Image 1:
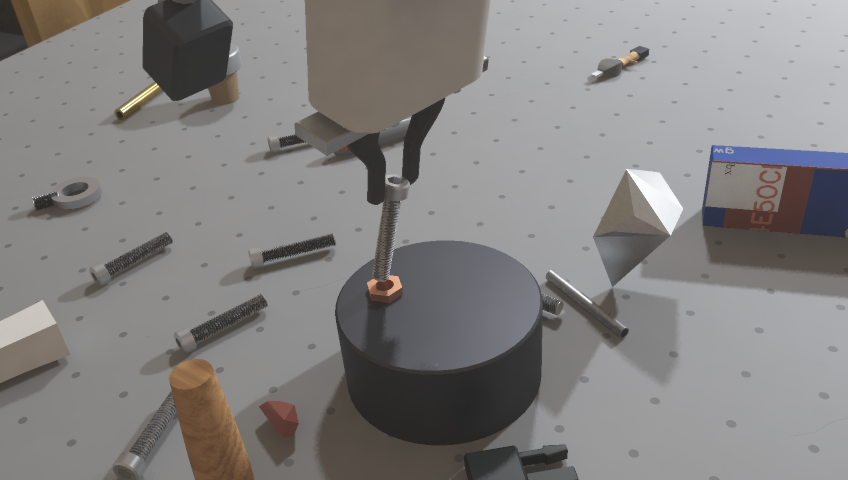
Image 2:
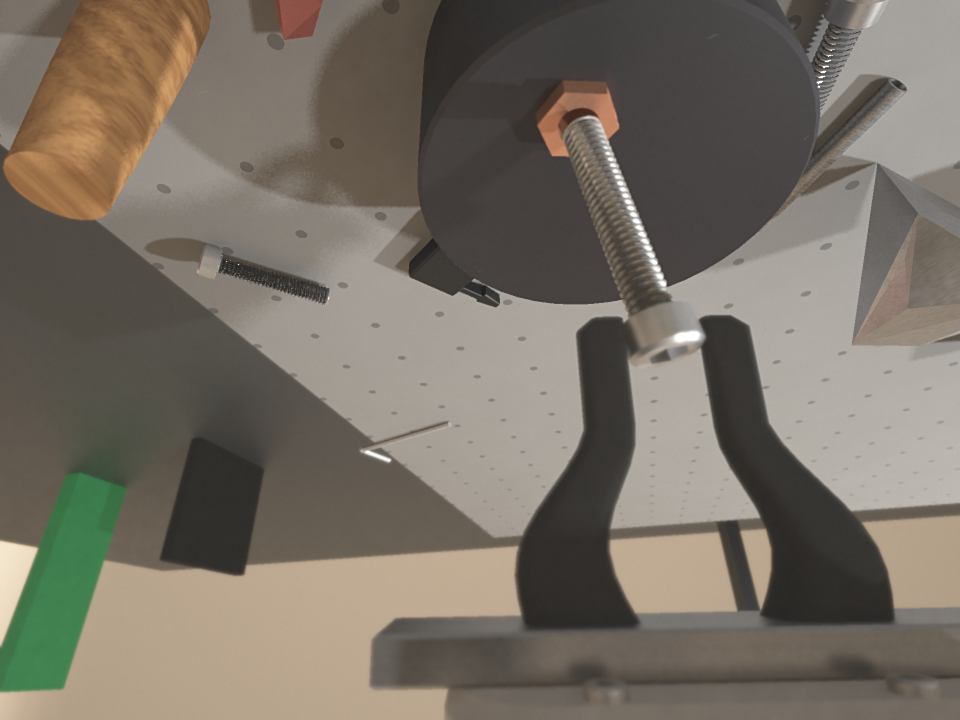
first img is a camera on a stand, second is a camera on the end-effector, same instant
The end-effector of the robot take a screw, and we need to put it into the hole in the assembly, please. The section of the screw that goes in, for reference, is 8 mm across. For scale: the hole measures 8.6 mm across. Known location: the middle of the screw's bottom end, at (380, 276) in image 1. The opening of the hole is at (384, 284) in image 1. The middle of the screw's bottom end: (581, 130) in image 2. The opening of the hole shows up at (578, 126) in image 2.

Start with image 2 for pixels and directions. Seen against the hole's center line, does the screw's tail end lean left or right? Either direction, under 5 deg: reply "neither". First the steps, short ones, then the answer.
Leading end at (581, 130)
30 mm back along its center line: (630, 256)
If it were straight, that would be at (601, 246)
The difference has a component of 27.7 px right
At about 6.0 px/mm, that's 27.7 / 6.0 = 4.6 mm
Its tail end leans asin(4.6 / 30) = 9° that way, so its leading end points left
Final answer: right

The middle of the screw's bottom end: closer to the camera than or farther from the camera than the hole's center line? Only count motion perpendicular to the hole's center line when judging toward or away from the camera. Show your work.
Image 2: leading end at (581, 130), hole at (578, 126)
Image 1: leading end at (380, 276), hole at (384, 284)
Let g be the gap along the axis, d the offset away from image 2's camera, and s the offset to the right in image 2
s ≈ 0.4 mm
In image 2 it looks 0.8 mm out along the axis: 0.61 g + 0.79 d = 0.8
In image 1 it looks 3.8 mm out along the axis: 0.79 g - 0.33 d + 0.52 s = 3.8
Solving: g = 3.8 mm, d = -1.9 mm
Final answer: closer

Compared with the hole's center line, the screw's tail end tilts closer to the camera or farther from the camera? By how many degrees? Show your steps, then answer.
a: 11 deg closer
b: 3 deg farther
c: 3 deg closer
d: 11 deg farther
If it were straight, the screw would be seen about 38° from end-on
It's seen about 49° from end-on
Its tail end leans 49 - 38 = 11° farther from the camera, so its leading end points closer to the camera
Final answer: d
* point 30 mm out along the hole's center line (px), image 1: (377, 230)
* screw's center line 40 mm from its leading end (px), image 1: (392, 200)
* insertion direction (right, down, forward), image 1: [0.08, 0.81, 0.58]
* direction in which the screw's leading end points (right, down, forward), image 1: [-0.15, 0.84, 0.53]
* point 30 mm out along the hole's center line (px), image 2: (597, 237)
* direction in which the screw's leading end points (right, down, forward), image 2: [-0.22, -0.90, 0.38]
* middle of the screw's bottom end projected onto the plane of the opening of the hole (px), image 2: (579, 118)
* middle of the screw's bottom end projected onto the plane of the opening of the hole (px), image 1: (381, 283)
